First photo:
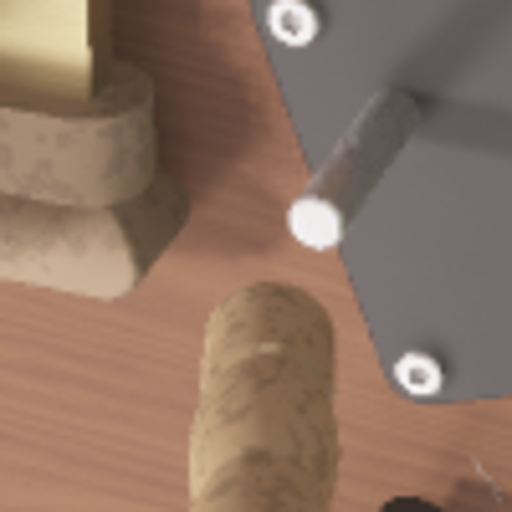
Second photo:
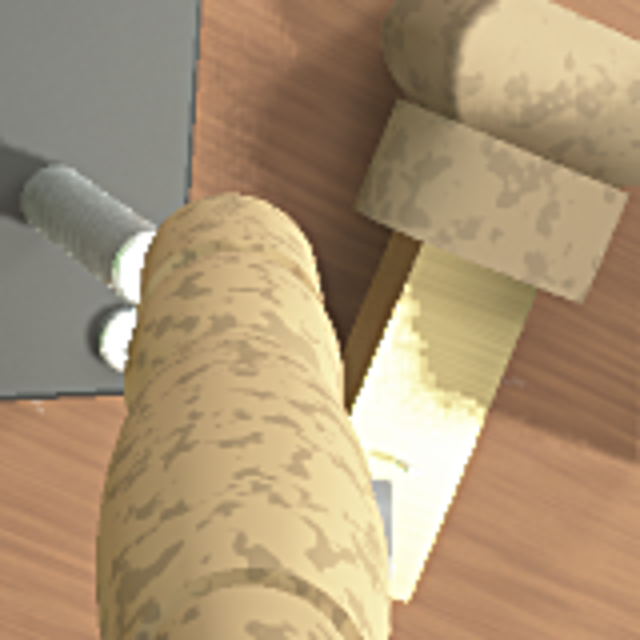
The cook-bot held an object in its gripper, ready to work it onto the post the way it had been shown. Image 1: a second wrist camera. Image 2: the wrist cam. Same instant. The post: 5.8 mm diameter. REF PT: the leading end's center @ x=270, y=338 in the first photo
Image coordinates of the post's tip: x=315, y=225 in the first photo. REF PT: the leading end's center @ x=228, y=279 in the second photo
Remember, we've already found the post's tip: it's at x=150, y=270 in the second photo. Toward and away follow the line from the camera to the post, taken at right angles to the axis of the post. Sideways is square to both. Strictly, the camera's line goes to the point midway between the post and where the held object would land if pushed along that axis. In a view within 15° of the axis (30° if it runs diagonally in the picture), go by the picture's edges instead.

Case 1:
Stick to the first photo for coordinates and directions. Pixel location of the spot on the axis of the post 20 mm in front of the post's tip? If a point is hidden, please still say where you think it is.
x=240, y=331
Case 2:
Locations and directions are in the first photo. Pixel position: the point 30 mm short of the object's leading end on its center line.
x=261, y=500
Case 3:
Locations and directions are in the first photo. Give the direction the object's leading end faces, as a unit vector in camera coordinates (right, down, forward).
[-0.13, -0.42, 0.90]
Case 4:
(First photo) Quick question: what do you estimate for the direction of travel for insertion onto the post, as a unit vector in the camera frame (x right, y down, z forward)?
[0.22, -0.50, 0.84]
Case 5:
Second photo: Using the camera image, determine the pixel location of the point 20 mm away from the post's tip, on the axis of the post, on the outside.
x=251, y=345
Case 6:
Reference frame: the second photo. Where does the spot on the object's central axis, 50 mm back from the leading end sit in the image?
x=241, y=552
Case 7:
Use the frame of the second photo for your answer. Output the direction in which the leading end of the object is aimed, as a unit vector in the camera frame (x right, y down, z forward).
[0.00, -0.15, 0.99]
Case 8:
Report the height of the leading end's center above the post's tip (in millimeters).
16 mm
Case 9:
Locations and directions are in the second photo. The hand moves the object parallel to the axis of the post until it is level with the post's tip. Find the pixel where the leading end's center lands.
x=150, y=226
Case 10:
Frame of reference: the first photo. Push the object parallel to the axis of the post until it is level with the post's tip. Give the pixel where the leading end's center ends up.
x=327, y=254
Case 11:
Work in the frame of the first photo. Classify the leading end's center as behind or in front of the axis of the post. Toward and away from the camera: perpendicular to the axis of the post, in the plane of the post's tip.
Behind
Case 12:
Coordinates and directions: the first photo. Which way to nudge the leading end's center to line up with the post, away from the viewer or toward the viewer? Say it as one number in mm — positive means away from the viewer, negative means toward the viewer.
-2
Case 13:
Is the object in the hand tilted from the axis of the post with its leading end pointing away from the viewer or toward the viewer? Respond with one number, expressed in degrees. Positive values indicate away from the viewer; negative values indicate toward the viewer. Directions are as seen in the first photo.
16
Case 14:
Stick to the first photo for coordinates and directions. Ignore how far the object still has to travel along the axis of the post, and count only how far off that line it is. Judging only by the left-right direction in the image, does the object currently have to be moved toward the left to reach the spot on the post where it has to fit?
Yes
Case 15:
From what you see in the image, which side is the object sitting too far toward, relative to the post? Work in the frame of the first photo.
The right
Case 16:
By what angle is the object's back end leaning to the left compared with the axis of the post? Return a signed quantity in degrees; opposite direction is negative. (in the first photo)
-13
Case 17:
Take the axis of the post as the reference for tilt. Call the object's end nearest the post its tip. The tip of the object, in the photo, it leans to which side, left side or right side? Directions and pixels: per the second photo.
right
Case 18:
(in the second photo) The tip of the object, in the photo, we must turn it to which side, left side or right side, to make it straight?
left
